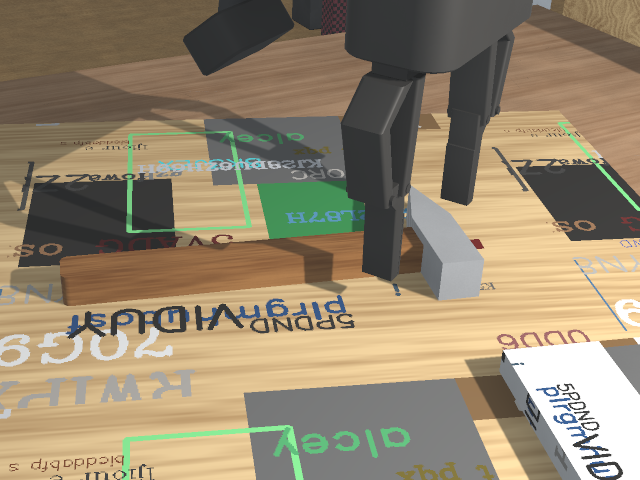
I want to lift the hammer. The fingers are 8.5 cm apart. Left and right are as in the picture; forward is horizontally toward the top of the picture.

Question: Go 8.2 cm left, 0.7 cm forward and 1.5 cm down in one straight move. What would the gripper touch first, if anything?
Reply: The hammer
